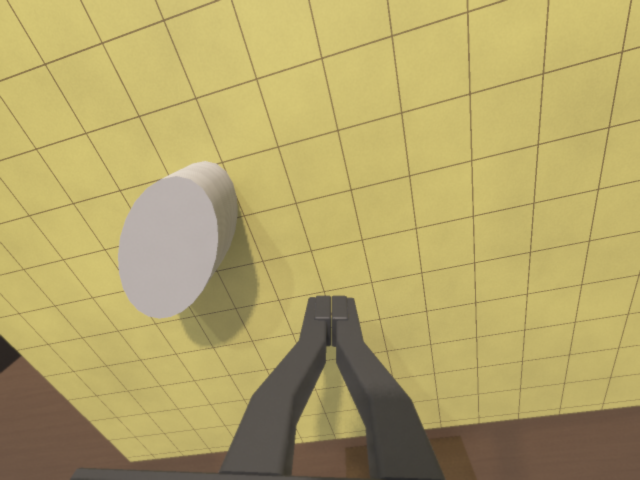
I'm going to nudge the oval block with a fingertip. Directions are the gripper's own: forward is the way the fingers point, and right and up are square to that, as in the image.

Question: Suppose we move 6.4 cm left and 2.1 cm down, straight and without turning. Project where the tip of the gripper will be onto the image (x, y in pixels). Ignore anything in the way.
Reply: (212, 337)

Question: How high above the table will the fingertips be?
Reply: 1.7 cm

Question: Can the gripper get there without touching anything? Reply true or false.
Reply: true

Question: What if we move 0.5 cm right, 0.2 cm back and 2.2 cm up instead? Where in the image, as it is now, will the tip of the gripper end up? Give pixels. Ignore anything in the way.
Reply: (342, 275)

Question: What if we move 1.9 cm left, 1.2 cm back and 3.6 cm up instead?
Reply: (283, 260)
